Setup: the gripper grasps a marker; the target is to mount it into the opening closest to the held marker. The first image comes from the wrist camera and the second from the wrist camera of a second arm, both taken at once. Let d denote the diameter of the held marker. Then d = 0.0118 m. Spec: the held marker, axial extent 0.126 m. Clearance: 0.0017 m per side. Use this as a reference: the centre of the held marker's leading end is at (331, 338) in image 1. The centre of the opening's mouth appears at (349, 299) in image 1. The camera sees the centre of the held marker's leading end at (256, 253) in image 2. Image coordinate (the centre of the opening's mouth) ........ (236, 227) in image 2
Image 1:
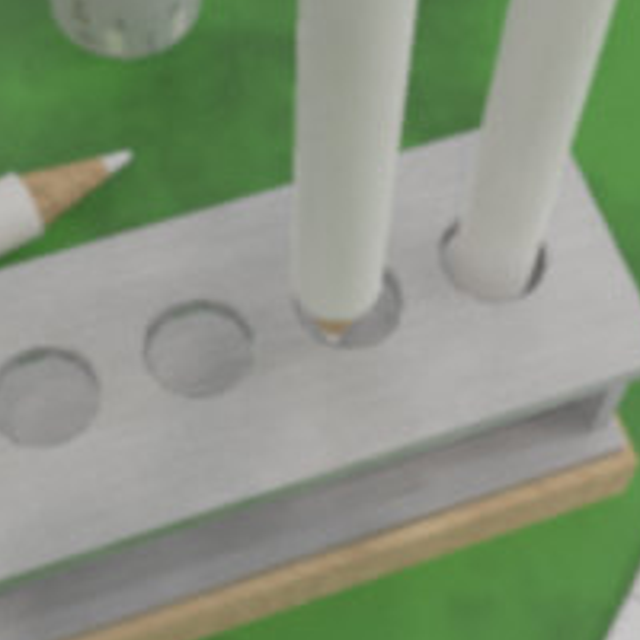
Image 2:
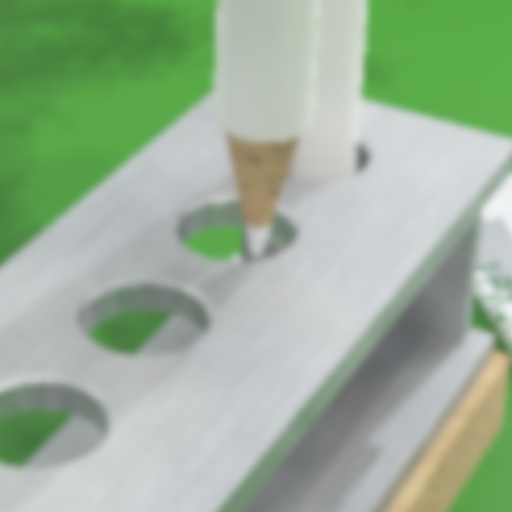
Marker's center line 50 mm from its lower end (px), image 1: (344, 175)
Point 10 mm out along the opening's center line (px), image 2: (238, 160)
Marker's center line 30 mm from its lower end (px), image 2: (267, 42)
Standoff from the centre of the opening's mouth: 0.4 mm
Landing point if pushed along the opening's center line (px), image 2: (256, 256)
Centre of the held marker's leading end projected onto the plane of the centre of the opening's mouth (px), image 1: (331, 340)
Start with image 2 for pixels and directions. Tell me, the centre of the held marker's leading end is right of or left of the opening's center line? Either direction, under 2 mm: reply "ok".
Right
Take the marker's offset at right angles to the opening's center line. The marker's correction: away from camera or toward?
Away from the camera.
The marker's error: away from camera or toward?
Toward the camera.
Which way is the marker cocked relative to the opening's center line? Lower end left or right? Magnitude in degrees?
Left, 1°
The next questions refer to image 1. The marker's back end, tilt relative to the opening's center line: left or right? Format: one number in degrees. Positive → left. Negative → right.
1
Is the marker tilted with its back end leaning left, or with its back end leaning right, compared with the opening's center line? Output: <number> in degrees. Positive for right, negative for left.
-1
